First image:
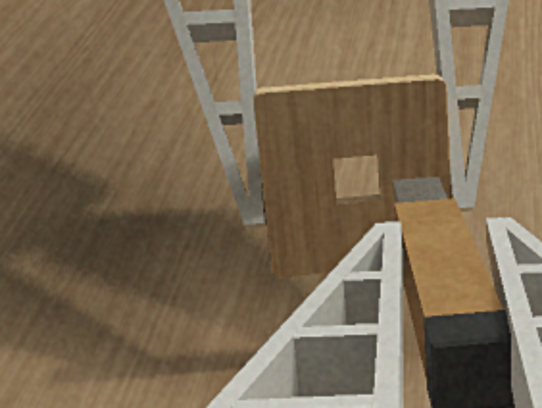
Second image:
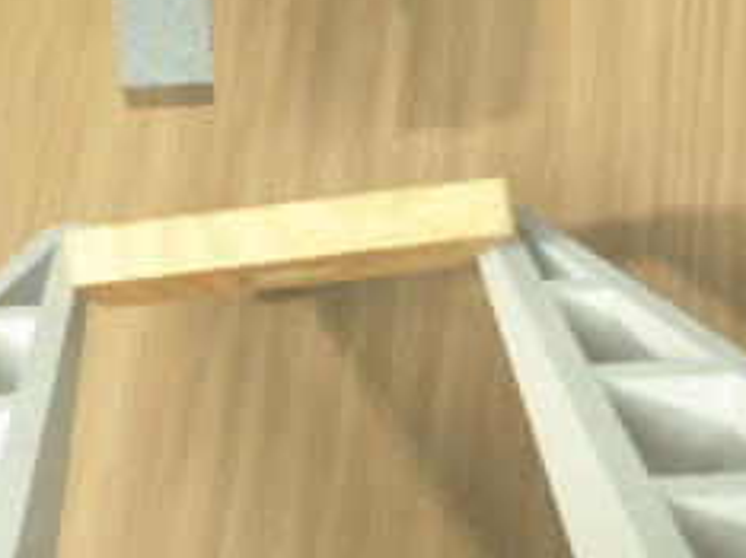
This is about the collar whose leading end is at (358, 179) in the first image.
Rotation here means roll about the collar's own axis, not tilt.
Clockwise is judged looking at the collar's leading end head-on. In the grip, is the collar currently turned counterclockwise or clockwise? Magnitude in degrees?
0 degrees
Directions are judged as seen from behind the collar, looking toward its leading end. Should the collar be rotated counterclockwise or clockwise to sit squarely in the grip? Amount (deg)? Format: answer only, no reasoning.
0 degrees
